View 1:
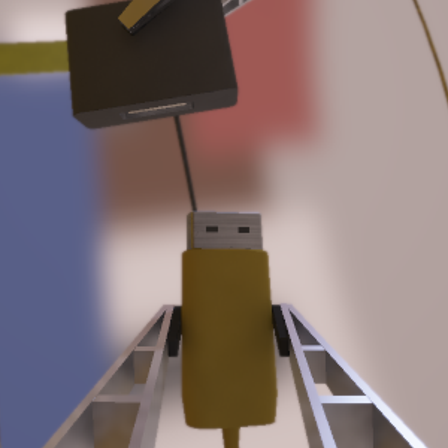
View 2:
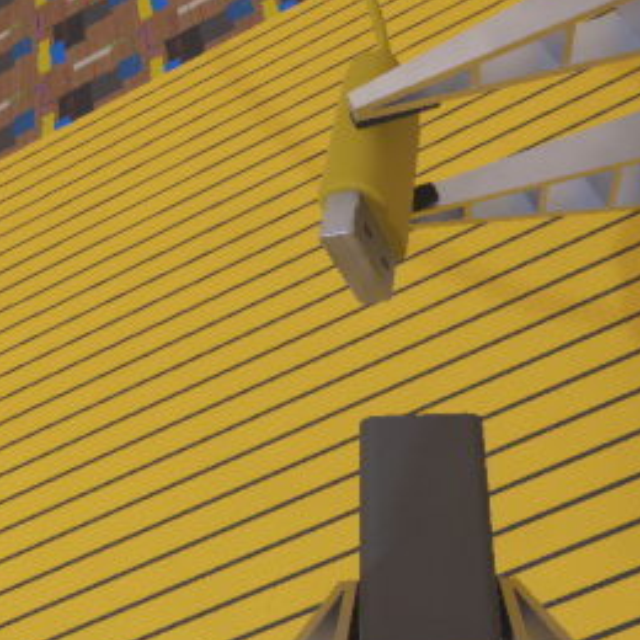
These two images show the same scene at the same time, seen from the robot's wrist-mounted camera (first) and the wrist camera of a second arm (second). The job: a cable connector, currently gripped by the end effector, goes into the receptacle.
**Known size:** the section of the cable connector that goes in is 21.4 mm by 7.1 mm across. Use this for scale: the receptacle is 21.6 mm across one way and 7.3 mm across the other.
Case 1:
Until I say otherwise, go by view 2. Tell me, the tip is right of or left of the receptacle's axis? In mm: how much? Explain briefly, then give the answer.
Tip at [356, 270], receptacle at [419, 459]
Gap along the axis ≈ 31.6 mm
Pushed straight in, it lands at [356, 435]
Its miss has a component of 63.1 px left
Scale that way ≈ 5.77 px/mm
Offset = 63.1 / 5.77 = 10.9 mm
Final answer: left, 10.9 mm
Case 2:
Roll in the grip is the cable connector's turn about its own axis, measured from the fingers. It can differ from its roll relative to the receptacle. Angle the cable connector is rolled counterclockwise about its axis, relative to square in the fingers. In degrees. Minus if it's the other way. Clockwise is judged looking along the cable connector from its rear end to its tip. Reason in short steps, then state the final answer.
Across its tip, its midline runs from [339, 273] to [373, 268]
Square in the fingers, that would run from [337, 269] to [375, 271]
So it's rolled about 17° clockwise
Final answer: -17
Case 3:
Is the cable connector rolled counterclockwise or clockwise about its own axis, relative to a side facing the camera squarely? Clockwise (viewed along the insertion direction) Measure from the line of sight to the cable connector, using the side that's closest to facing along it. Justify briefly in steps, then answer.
Across its tip, its midline runs from [339, 273] to [373, 268]
Square to the camera, that would run from [337, 267] to [374, 273]
So it's rolled about 28° clockwise
Final answer: clockwise
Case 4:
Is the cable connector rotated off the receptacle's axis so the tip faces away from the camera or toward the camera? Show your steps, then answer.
Tip at [356, 270]
30 mm back along its center line: [374, 158]
If it were straight, that would be at [356, 145]
The difference has a component of 11.9 px away from the camera
At about 3.08 px/mm, that's 11.9 / 3.08 = 3.9 mm
Its rear end leans asin(3.9 / 30) = 7° that way, so its tip points toward the camera
Final answer: toward
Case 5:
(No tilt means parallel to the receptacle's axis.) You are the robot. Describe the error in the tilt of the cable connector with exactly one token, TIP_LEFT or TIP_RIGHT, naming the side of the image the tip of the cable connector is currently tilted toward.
TIP_LEFT
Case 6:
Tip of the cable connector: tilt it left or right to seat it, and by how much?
Right by 7°
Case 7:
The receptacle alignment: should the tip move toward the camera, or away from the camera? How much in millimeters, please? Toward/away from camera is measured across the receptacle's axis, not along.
away, 14.0 mm
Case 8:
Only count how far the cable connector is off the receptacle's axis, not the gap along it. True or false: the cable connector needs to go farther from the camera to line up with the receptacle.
True
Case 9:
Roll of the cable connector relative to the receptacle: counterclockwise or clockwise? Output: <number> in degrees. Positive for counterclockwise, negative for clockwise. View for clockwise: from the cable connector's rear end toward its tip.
-17
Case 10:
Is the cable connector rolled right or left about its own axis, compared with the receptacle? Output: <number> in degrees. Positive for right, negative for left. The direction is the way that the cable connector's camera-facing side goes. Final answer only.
-17
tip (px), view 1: [223, 213]
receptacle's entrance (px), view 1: [157, 110]
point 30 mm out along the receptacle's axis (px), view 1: [171, 214]
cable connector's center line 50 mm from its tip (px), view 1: [230, 413]
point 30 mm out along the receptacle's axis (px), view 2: [413, 311]
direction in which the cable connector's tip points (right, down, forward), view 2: [-0.12, 0.79, -0.61]
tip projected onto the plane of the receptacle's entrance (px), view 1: [206, 112]
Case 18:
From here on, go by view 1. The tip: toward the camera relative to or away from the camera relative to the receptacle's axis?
away
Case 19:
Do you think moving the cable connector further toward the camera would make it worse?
No
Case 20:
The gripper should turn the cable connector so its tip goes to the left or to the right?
So the tip goes to the left.
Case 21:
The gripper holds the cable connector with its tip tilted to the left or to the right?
The tip is tilted to the right.
